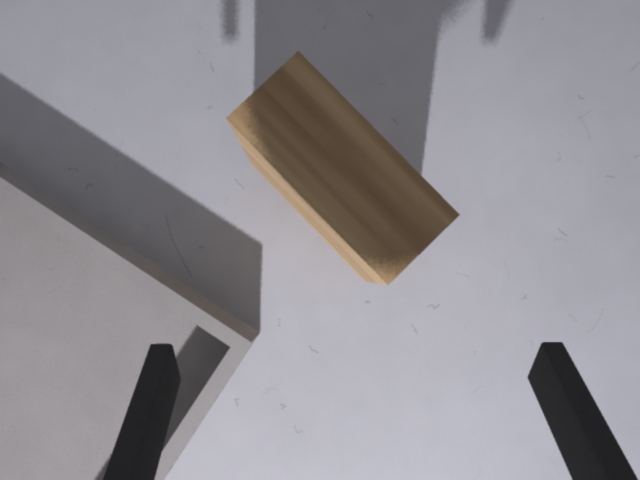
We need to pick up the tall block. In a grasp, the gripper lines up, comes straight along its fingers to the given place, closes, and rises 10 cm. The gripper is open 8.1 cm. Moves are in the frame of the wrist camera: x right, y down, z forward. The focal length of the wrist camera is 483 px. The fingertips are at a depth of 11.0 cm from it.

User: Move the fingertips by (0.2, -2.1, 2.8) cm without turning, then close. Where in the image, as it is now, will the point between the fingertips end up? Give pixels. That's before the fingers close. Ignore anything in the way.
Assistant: (357, 261)

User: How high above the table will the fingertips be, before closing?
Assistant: 5.8 cm

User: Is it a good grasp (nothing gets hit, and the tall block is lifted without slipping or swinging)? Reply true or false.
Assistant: false

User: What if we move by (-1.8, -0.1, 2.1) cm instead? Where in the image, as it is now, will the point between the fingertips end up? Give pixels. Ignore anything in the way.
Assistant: (285, 339)

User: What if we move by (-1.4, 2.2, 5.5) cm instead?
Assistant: (304, 386)

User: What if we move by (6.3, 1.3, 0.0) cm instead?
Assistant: (635, 419)

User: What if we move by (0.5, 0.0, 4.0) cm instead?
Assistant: (362, 328)
